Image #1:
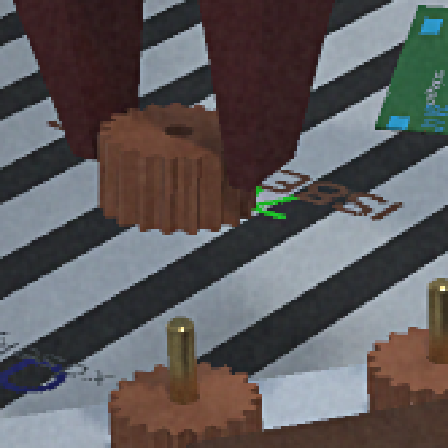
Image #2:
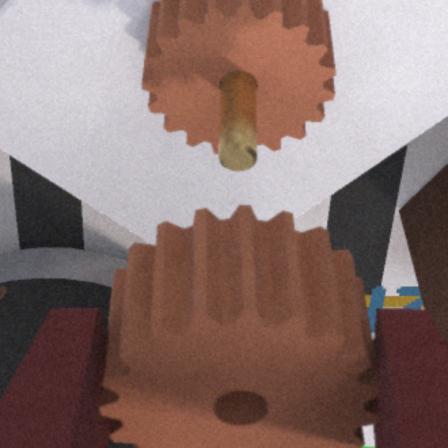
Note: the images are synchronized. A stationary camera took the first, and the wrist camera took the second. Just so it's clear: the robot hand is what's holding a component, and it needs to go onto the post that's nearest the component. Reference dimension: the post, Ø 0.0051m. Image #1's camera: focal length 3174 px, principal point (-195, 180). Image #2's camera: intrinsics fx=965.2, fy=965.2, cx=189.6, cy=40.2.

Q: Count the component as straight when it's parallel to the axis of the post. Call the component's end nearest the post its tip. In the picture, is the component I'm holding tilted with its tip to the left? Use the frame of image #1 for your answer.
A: Yes
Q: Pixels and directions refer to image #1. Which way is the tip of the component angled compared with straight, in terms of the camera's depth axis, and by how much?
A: Toward the camera, 2.4°
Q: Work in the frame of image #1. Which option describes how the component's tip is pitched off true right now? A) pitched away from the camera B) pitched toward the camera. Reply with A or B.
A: B
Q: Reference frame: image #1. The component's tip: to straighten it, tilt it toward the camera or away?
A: Away, by 2.4°.
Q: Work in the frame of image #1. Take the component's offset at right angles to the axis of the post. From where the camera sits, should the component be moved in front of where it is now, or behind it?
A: in front
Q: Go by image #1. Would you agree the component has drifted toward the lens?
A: No
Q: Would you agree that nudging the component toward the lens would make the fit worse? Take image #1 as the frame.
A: No
